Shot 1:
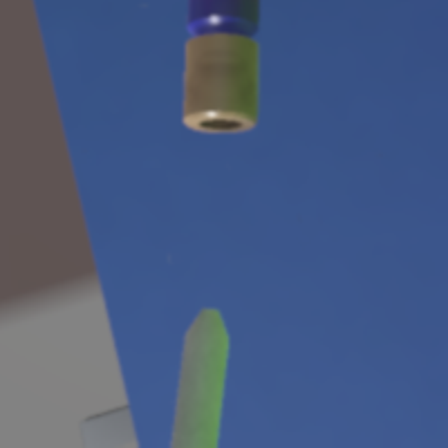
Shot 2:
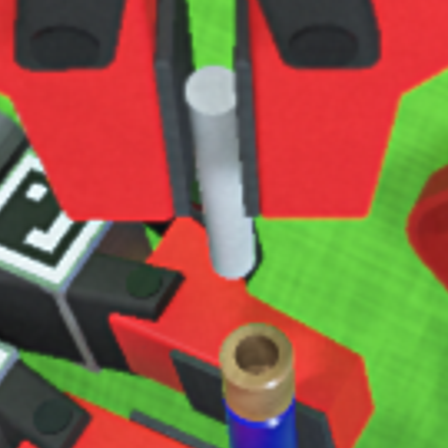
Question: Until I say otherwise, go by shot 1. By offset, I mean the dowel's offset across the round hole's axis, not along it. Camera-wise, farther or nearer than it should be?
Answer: Nearer
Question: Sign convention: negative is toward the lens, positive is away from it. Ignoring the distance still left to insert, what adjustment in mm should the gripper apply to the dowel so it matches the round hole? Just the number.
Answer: 1.6
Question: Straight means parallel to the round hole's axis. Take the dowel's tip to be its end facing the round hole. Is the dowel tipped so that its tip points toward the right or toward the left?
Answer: Its tip points toward the right.
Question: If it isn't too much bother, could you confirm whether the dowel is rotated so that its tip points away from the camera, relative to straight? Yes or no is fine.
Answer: No
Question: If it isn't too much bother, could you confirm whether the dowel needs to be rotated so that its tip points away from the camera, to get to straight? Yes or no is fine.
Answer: Yes
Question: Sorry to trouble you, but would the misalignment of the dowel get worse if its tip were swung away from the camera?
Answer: No
